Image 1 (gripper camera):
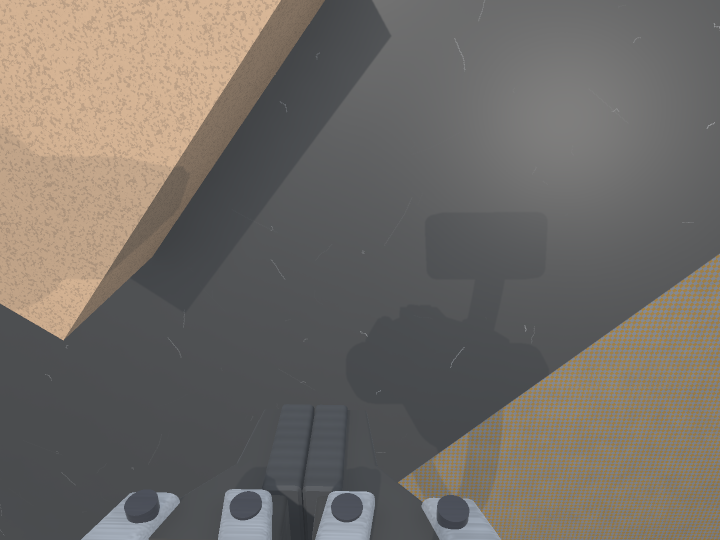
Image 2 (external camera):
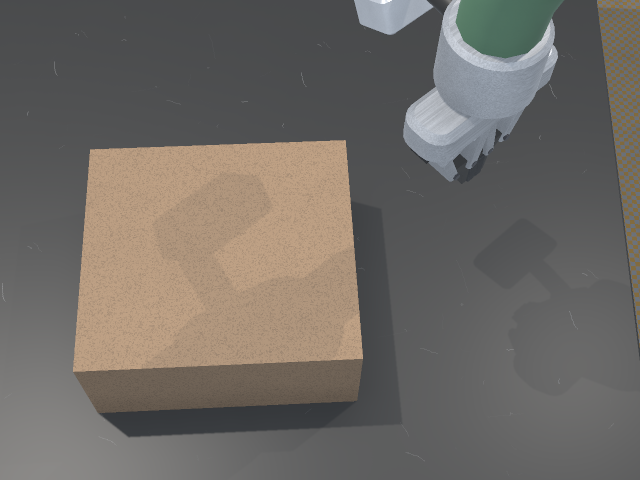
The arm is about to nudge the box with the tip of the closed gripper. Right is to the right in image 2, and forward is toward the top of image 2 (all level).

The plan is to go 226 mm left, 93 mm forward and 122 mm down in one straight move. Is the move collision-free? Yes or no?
No
